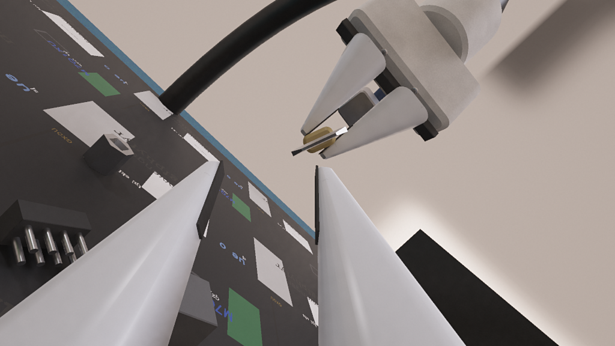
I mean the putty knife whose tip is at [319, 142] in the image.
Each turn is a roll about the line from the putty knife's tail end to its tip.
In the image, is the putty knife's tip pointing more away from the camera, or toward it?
toward

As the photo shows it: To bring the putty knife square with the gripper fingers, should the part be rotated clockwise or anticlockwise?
anticlockwise

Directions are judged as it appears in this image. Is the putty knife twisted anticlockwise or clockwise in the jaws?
clockwise

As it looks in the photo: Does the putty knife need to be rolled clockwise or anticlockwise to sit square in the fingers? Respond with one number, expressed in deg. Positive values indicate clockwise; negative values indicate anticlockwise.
-15
